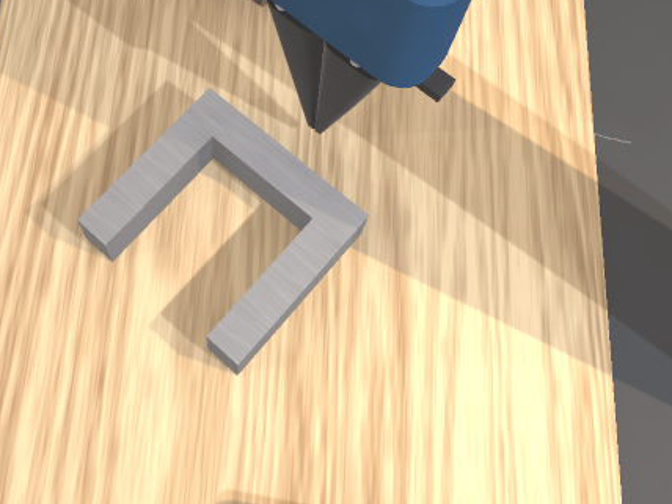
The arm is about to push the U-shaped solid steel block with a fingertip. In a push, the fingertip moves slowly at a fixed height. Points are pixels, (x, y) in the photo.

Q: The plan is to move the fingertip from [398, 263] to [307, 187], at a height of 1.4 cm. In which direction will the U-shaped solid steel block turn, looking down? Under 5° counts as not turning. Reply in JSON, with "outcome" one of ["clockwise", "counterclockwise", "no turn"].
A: {"outcome": "counterclockwise"}
